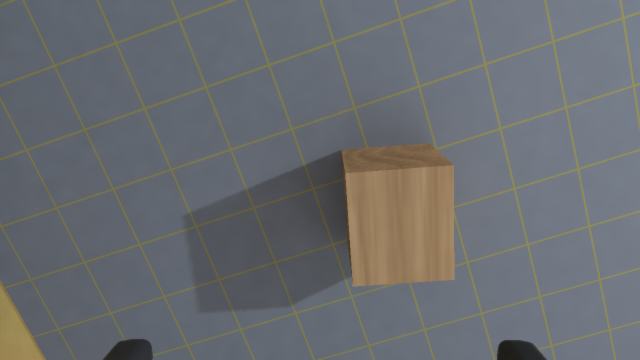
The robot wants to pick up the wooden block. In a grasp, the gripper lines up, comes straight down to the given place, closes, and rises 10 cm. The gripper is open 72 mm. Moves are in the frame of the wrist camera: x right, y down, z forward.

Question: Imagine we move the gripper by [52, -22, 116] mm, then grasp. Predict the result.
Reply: A finger hits the wooden block on the way in.

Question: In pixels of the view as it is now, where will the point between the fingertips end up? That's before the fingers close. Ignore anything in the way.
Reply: [434, 210]

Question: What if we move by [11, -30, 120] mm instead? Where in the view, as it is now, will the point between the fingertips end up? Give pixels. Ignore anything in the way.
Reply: [345, 191]

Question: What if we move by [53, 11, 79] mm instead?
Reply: [461, 302]

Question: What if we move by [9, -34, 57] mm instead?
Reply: [350, 185]
